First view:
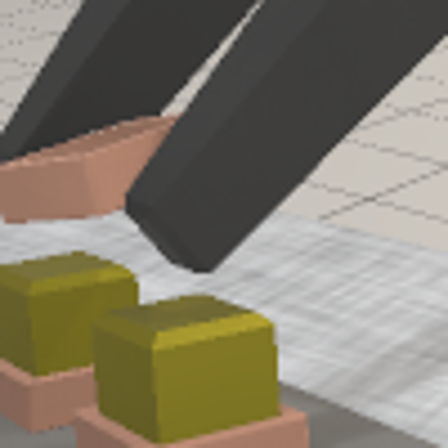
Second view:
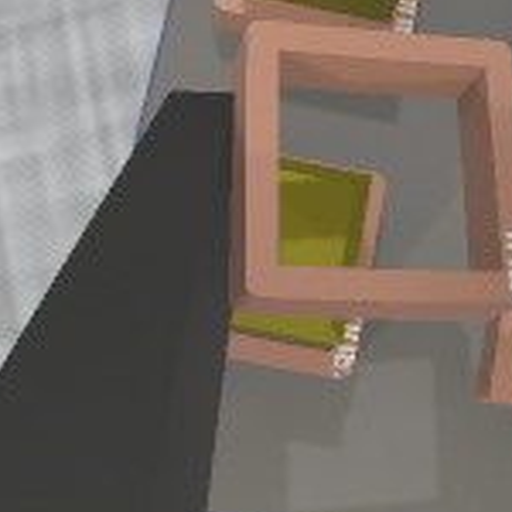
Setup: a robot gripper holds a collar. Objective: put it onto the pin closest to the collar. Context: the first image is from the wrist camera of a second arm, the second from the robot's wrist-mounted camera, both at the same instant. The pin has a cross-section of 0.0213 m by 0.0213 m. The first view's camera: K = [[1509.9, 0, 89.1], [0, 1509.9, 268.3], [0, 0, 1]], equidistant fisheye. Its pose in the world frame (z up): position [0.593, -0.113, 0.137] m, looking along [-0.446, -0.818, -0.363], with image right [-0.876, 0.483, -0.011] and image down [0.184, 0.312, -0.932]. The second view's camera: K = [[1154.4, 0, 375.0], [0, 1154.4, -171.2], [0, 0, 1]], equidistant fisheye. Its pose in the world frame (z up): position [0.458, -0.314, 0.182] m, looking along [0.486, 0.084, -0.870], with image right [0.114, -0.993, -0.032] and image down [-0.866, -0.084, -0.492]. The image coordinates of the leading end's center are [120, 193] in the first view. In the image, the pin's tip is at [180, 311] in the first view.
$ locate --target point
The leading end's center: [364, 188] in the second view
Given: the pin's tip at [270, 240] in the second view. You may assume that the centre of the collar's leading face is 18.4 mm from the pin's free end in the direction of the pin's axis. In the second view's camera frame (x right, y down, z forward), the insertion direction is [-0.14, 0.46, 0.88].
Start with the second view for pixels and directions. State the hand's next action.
Tilt the collar's tail end 8° to the left and 8° toward the bottom of the picture, pivoting on its leading end. Twist it 10° clockwise, as seen from its tail end. Shift the collar 8.6 mm to the left and 3.4 mm toward the bottom of the picture. Then slide it straight on.
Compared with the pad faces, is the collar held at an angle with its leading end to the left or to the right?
Left
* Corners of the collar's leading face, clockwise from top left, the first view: [1, 225], [137, 173], [243, 161], [100, 217]
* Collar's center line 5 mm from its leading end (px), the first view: [111, 163]
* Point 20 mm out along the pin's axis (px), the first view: [170, 184]
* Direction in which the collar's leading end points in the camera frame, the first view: [0.28, 0.95, 0.17]
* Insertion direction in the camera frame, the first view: [0.09, 0.97, 0.21]
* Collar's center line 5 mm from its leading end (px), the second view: [377, 173]
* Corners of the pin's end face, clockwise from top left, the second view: [213, 155], [355, 185], [330, 325], [183, 295]
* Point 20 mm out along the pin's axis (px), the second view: [281, 215]
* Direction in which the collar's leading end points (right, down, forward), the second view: [-0.27, 0.57, 0.78]
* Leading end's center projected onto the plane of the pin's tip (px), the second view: [344, 214]
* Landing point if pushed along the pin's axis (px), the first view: [129, 307]
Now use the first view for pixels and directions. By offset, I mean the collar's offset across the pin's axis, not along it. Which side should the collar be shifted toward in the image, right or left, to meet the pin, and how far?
Right, 7.8 mm
